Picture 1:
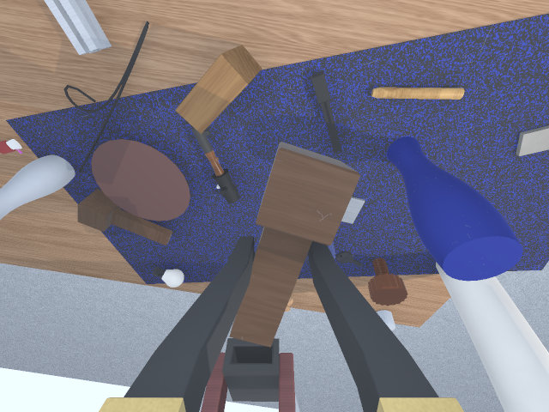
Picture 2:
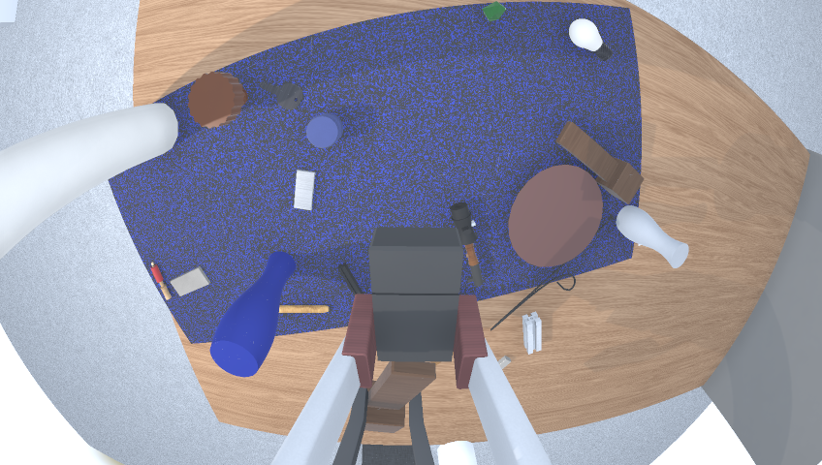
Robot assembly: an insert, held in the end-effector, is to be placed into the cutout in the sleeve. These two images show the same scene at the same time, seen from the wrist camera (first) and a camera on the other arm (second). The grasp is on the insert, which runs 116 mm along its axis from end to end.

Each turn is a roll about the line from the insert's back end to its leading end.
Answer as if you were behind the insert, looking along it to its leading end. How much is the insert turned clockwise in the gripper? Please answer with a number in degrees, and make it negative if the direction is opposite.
0
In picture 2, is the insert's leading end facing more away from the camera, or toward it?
toward
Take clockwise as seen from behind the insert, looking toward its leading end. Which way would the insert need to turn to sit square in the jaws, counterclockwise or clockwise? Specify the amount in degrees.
0°
